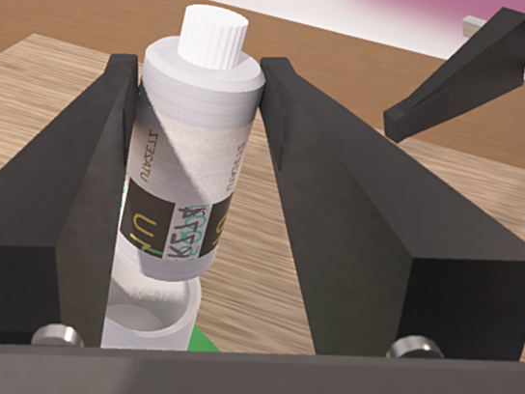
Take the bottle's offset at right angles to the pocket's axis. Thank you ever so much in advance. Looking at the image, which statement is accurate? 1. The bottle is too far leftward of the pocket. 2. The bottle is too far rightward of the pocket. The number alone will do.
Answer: 2
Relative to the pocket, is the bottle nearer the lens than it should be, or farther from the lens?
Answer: Nearer
